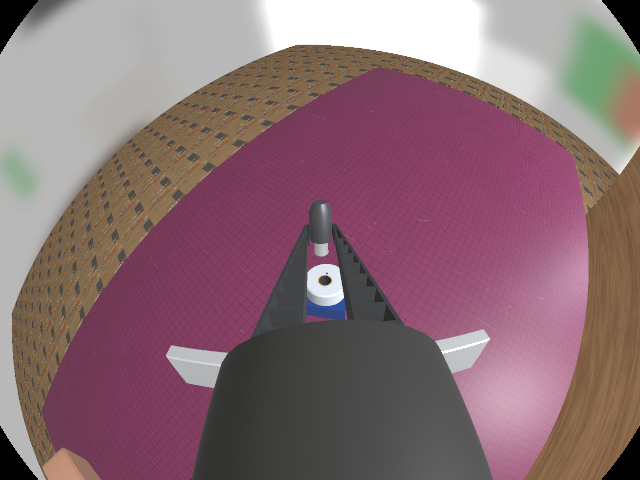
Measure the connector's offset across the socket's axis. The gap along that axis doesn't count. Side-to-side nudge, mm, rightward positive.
2.1 mm
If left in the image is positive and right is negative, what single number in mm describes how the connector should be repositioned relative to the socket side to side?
-2.1 mm
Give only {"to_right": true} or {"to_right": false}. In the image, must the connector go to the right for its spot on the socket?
{"to_right": true}
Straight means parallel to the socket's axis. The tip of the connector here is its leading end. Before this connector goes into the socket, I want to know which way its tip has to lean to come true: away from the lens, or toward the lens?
Away from the lens
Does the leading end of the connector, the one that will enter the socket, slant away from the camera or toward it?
toward
